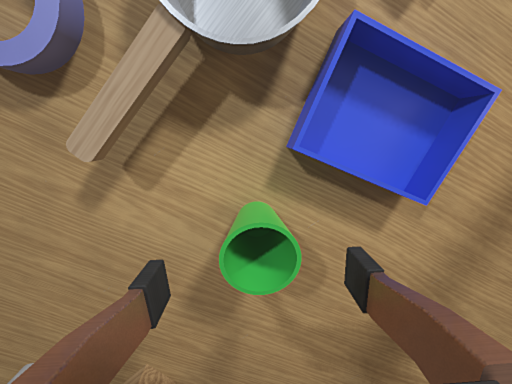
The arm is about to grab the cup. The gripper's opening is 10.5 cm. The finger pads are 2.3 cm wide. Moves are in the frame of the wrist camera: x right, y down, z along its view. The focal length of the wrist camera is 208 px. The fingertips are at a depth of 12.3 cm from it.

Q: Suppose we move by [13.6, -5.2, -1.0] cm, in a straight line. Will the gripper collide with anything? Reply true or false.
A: false
